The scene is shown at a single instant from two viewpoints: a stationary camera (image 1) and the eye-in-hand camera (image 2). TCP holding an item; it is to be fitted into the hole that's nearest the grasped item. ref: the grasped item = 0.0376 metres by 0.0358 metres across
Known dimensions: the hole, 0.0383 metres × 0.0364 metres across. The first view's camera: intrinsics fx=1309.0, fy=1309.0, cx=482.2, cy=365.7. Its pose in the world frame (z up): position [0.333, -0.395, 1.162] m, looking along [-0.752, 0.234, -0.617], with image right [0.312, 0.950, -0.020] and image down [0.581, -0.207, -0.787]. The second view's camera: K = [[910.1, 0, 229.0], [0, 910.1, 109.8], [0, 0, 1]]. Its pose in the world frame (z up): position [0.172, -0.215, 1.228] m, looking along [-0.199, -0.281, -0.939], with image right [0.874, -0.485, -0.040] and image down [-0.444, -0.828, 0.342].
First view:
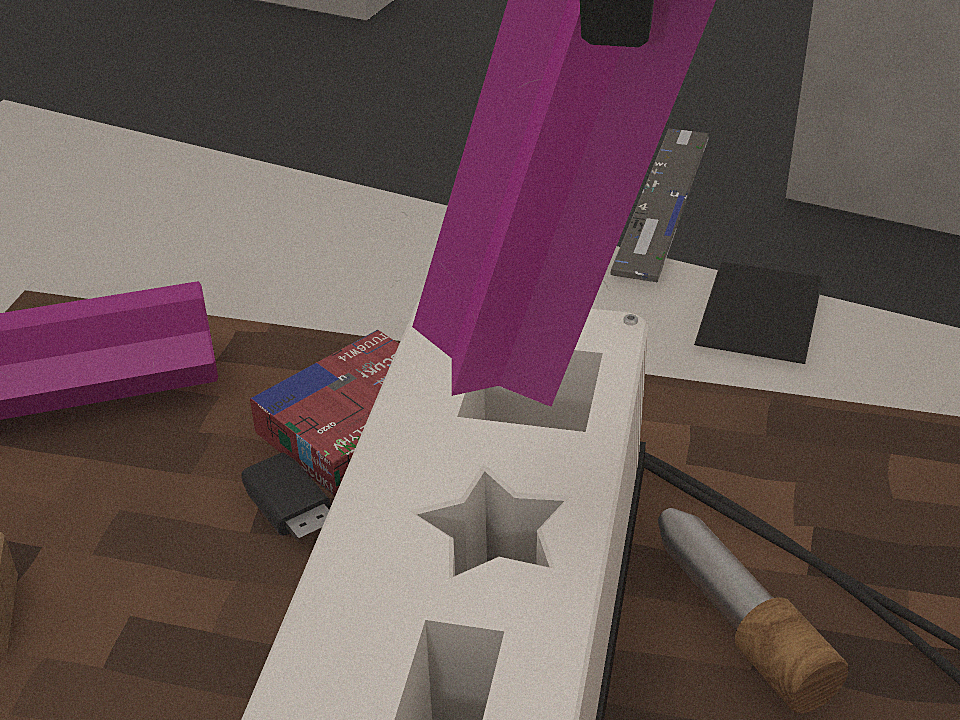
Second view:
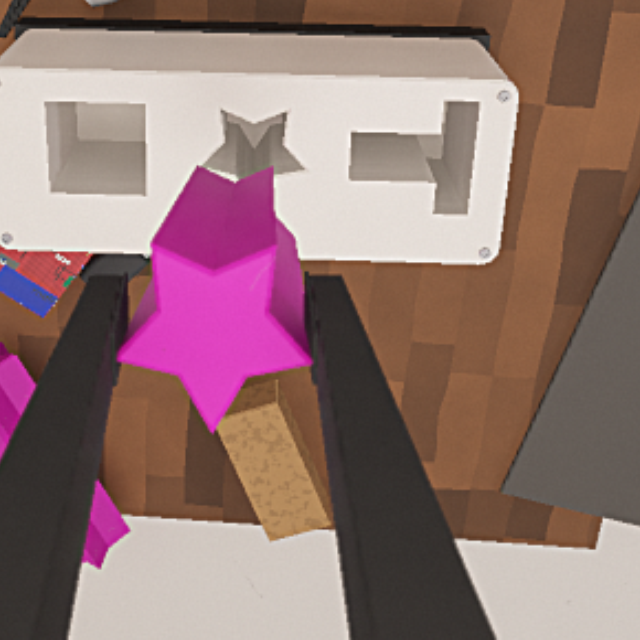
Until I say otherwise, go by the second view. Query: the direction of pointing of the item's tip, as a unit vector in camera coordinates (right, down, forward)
[0.04, -0.07, 1.00]

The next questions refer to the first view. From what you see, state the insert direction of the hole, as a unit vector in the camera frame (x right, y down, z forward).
[0.02, 0.79, 0.62]

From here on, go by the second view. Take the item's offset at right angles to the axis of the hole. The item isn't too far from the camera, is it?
Yes, it is.

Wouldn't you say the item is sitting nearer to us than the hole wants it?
No

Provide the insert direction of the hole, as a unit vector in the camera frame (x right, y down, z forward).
[0.04, -0.34, 0.94]

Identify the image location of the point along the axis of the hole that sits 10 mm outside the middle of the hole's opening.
(252, 164)

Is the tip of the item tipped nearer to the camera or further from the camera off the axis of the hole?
further

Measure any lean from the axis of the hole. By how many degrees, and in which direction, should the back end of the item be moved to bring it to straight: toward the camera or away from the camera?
16°, away from the camera

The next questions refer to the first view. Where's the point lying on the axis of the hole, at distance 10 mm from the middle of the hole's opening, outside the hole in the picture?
(493, 493)

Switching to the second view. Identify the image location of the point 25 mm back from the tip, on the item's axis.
(231, 232)

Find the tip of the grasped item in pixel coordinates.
(234, 216)

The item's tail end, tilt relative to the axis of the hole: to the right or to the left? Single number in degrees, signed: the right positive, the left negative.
-1

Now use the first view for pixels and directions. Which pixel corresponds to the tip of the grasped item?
(492, 356)

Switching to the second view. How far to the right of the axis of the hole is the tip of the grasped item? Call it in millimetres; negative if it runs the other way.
-4.9

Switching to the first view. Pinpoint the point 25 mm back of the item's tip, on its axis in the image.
(521, 272)

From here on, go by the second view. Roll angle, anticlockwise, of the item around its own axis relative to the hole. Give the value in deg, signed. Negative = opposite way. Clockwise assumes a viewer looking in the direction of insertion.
+1

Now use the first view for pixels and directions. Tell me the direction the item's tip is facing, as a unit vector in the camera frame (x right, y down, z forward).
[-0.25, 0.73, 0.63]

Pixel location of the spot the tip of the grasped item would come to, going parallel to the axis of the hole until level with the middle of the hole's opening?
(495, 508)

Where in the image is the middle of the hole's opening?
(493, 522)

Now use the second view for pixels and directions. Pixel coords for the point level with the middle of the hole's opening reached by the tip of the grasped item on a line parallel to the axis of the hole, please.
(239, 154)

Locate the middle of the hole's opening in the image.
(253, 153)

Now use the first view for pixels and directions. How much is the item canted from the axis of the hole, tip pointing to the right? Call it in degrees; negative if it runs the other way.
-16

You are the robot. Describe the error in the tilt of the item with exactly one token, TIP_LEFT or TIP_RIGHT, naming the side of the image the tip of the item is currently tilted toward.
TIP_LEFT
